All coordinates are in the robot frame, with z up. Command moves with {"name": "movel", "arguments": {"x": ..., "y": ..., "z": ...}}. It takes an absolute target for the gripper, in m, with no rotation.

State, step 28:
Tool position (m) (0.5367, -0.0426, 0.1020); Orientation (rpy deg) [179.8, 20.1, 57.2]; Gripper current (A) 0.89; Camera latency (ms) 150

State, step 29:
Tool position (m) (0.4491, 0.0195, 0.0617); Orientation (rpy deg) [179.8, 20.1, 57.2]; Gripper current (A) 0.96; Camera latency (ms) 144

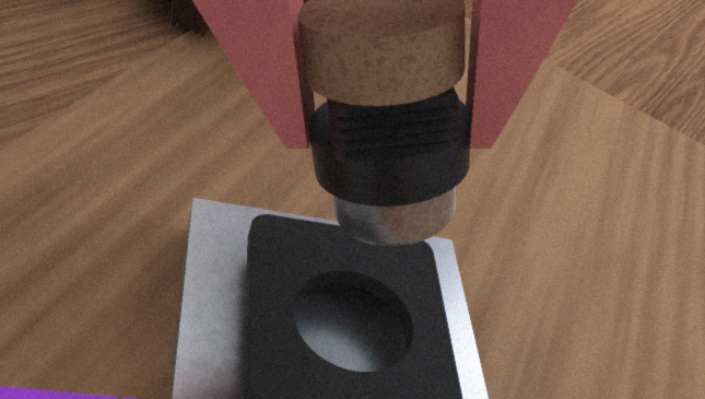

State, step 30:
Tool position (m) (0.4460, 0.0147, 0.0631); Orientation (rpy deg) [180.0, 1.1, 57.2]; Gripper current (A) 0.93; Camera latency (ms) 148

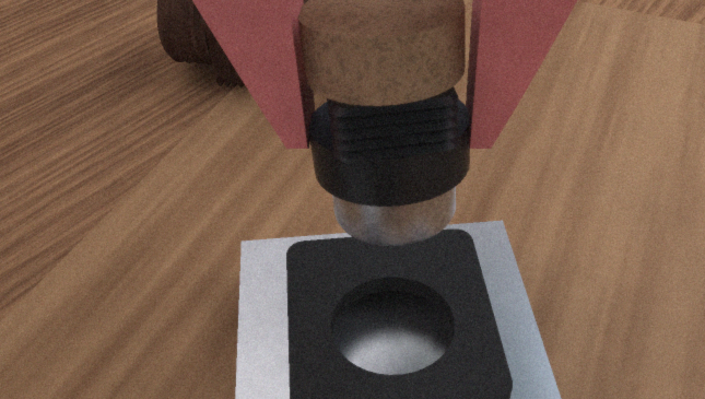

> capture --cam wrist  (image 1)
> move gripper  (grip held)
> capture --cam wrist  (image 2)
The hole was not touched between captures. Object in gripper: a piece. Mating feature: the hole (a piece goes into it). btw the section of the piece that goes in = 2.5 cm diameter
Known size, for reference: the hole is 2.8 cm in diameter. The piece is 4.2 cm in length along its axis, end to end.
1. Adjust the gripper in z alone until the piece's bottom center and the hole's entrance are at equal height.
{"name": "movel", "arguments": {"x": 0.4460, "y": 0.0147, "z": 0.0369}}
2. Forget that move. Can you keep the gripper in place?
{"name": "movel", "arguments": {"x": 0.4460, "y": 0.0147, "z": 0.0631}}
